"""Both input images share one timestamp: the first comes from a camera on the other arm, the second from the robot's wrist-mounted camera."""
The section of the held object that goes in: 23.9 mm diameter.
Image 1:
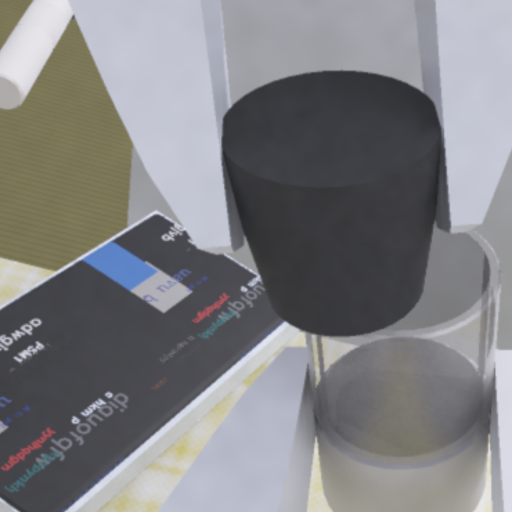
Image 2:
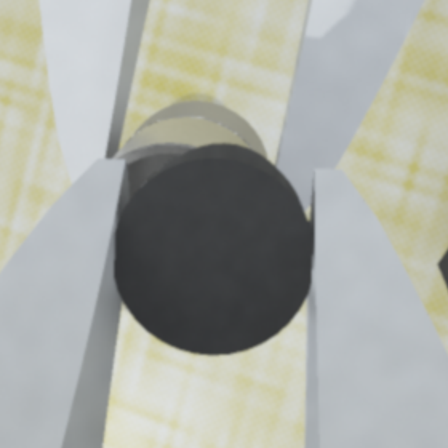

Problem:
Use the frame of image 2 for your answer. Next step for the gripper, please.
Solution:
Move the held object 6 mm left and 6 mm to the far side. Then guide it straight in.
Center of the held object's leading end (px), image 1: (346, 282)
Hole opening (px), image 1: (400, 268)
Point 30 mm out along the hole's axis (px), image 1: (397, 70)
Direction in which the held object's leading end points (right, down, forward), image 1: [-0.01, 0.75, 0.66]
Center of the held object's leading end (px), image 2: (222, 212)
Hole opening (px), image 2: (170, 235)
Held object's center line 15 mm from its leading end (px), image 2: (217, 239)
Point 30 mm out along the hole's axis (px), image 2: (143, 299)
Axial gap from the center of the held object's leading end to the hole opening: 2 mm
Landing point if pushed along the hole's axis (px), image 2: (223, 208)
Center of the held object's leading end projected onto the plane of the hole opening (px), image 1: (347, 294)
